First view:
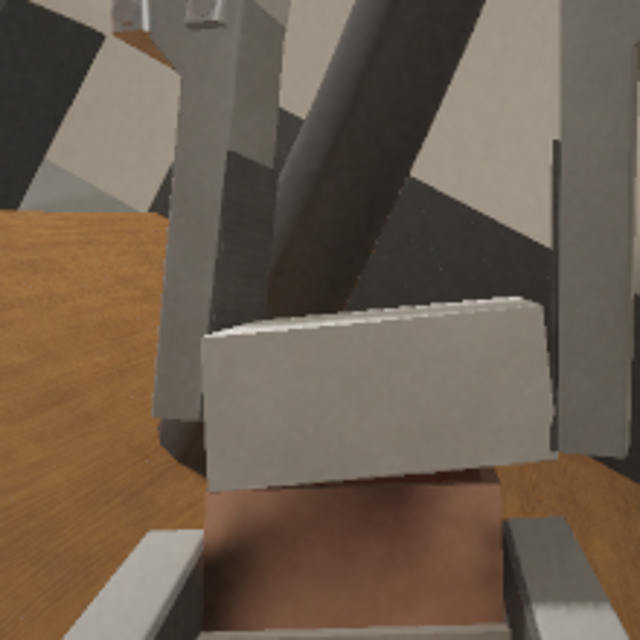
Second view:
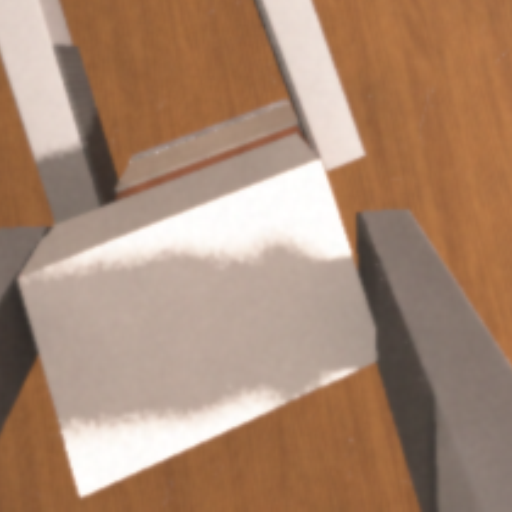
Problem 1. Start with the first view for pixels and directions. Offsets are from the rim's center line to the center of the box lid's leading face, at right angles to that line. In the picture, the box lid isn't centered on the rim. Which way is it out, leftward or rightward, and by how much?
Rightward, 4.3 mm

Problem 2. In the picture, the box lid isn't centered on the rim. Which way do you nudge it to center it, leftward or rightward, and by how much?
Leftward, 4.3 mm

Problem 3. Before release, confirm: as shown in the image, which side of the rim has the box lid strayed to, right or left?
Right

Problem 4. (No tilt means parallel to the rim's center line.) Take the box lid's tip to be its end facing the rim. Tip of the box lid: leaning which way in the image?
Right
